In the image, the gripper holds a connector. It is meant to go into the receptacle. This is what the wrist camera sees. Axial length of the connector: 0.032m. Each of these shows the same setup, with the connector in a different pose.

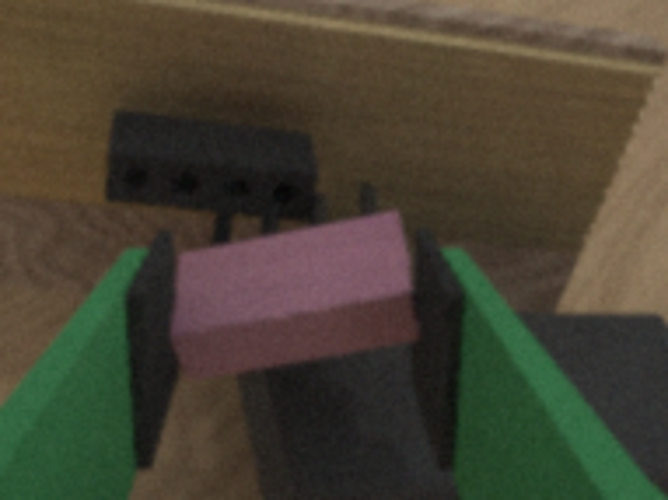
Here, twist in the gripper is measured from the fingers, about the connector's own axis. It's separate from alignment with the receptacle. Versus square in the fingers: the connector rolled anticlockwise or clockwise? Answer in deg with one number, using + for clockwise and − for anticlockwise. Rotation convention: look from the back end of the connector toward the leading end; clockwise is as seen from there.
-14
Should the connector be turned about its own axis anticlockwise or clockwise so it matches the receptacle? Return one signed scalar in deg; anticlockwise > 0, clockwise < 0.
-24
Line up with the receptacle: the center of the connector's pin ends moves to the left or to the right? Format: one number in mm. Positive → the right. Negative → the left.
-13.0
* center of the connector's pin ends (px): (294, 205)

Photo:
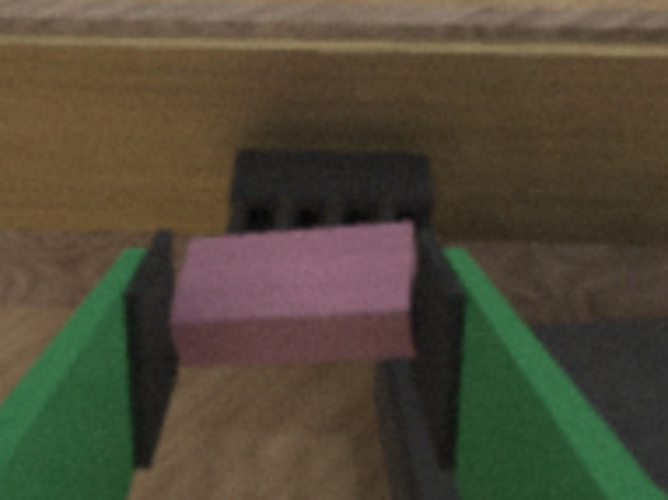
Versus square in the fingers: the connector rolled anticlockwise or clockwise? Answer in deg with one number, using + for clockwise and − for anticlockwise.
-11
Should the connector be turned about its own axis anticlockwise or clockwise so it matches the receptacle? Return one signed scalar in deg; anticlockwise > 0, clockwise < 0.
-11
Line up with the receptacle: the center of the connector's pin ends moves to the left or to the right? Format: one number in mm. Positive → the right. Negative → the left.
3.0
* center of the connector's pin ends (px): (312, 200)

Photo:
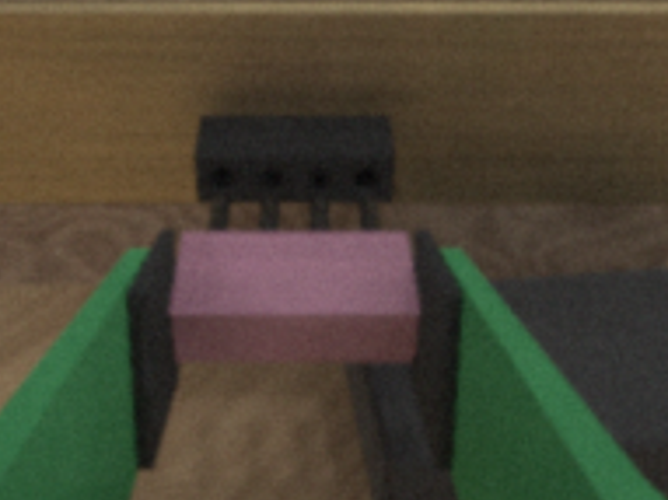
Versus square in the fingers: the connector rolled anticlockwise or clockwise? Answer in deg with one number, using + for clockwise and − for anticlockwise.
0
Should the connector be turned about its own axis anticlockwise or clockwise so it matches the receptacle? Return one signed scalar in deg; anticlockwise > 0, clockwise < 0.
0
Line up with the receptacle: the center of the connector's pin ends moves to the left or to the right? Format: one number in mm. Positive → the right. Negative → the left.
0.0
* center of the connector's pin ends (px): (294, 205)

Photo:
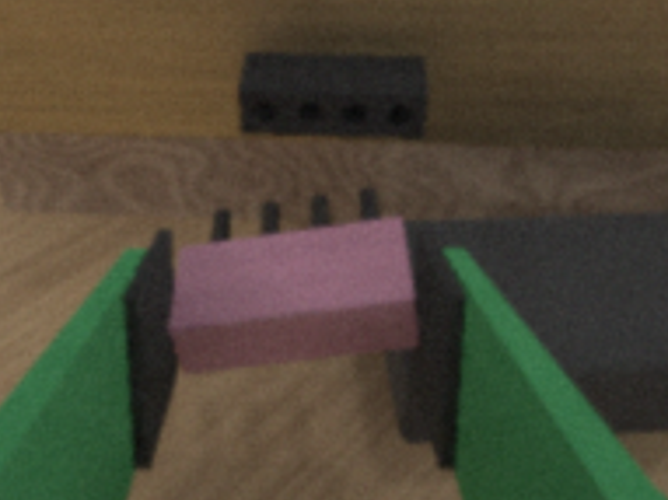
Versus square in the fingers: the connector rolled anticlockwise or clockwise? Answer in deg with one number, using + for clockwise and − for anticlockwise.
-10
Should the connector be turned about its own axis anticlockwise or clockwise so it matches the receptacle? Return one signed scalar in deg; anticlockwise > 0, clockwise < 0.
-10
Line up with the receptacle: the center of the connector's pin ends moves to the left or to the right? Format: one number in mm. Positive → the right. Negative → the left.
5.4
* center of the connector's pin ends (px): (294, 205)

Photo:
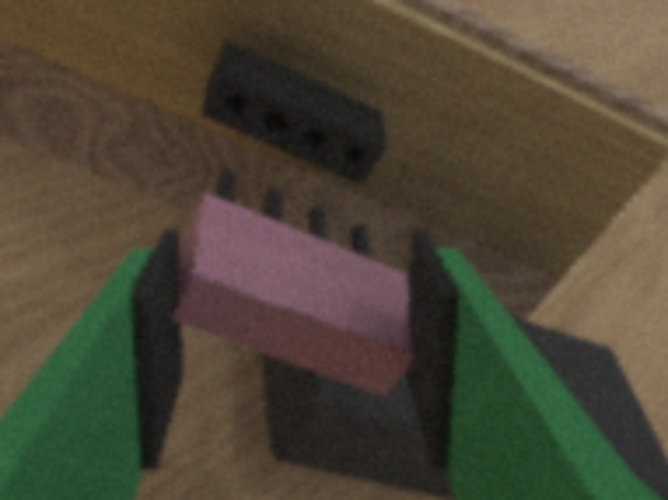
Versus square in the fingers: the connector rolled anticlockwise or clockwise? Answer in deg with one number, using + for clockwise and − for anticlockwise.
27
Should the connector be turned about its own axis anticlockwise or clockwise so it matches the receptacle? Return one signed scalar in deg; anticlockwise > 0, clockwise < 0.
0
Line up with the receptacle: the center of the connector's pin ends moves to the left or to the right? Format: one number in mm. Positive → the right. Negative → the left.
0.0
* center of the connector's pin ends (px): (295, 205)
